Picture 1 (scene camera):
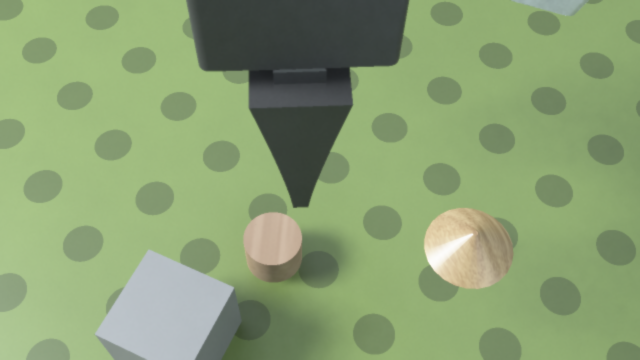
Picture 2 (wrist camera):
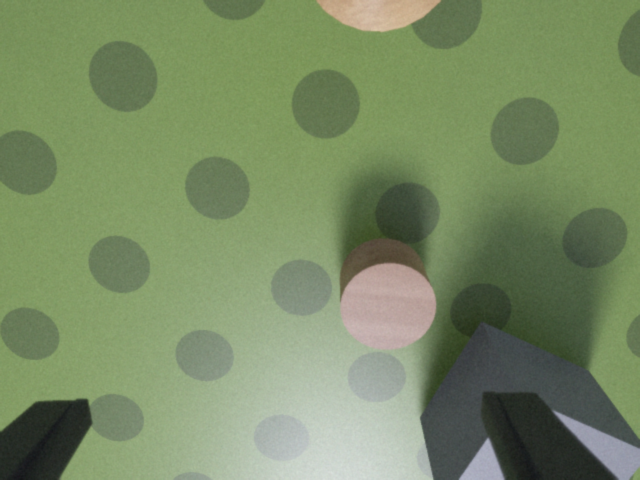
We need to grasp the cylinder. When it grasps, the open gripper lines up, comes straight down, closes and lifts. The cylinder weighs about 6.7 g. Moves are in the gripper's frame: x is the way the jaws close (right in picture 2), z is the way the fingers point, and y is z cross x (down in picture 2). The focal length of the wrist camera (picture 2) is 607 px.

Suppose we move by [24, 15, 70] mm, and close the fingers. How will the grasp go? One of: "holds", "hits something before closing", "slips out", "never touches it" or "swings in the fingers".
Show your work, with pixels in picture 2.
Open fingertips: [271, 307] and [506, 302]
Their height above the table: 13 mm
Way in: clear.
The fingers overlap it by 7 mm from their tips.
Width at the pads: 25 mm
Once gripped, the pads press on it head-on.
Weight: about 6.7 g
Center of mass: [385, 292], 3 mm horizontally from the middle of where it's gripped
The pads can hold that.
Answer: holds

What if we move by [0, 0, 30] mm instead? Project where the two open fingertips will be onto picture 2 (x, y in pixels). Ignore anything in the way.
[141, 329] and [449, 323]

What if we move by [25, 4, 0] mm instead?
[236, 424] and [626, 418]

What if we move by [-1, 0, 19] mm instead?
[120, 353] and [452, 347]
